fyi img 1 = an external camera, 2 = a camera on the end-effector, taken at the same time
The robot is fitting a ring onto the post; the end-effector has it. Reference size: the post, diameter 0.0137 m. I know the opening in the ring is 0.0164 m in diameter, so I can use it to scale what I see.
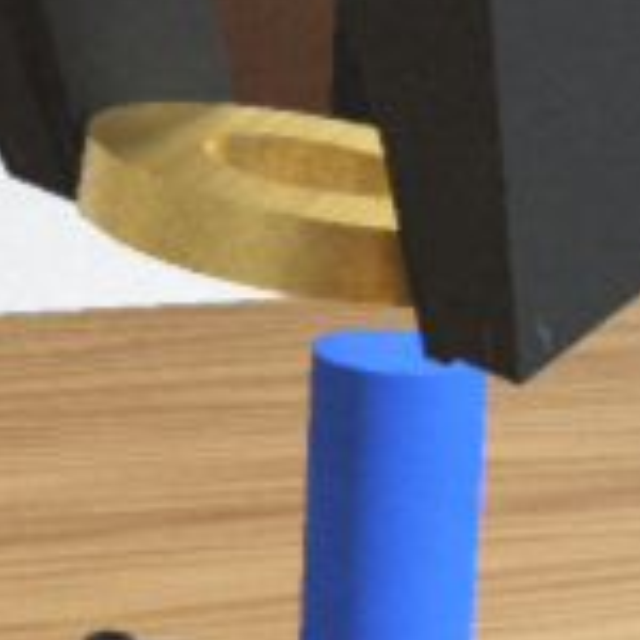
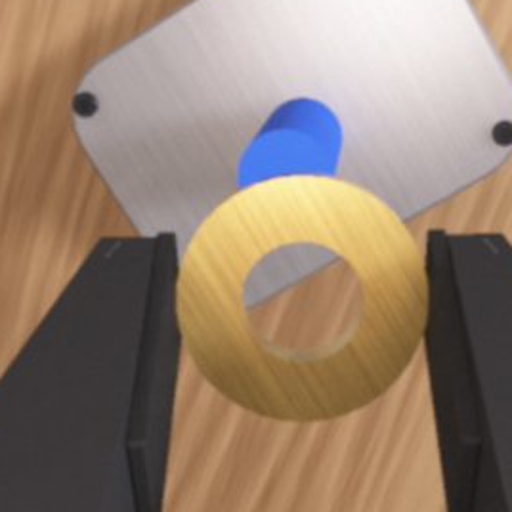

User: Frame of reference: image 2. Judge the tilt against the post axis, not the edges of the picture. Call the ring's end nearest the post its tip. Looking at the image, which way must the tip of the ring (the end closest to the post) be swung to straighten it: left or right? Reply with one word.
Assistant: right
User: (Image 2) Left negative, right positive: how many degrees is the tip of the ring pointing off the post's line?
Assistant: -5°
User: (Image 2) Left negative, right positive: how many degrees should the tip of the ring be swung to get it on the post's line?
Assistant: 5°
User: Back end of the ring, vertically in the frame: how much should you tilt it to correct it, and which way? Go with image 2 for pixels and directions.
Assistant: 4°, down
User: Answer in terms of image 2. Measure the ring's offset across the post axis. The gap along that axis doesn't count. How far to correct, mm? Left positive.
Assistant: 3 mm
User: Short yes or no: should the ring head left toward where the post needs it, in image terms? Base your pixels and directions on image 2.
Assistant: Yes
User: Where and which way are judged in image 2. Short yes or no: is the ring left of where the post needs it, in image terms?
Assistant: No
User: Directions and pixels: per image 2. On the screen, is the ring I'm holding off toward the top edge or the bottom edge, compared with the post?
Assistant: bottom
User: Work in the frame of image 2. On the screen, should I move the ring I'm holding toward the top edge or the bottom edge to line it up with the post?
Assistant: top
